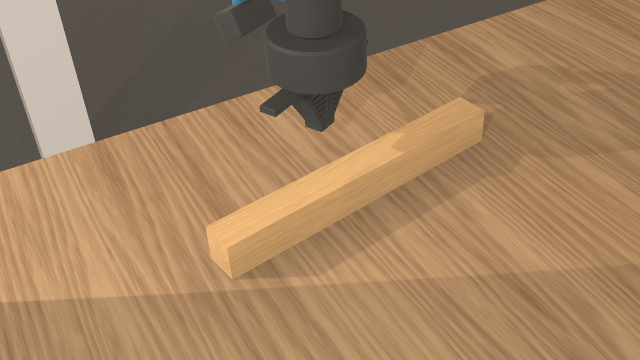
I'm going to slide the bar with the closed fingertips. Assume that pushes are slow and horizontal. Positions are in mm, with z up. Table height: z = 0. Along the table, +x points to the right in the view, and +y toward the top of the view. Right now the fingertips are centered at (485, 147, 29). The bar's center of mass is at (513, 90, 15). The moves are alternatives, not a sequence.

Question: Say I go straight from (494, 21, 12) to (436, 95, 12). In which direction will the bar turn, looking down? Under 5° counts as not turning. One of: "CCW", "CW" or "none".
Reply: CW

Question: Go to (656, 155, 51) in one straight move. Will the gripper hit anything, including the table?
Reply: No.

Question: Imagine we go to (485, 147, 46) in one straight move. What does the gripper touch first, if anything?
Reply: Nothing

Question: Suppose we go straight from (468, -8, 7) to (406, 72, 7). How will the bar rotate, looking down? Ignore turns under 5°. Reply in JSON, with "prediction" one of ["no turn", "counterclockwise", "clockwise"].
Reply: {"prediction": "clockwise"}

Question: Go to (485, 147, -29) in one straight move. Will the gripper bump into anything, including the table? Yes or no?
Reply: Yes
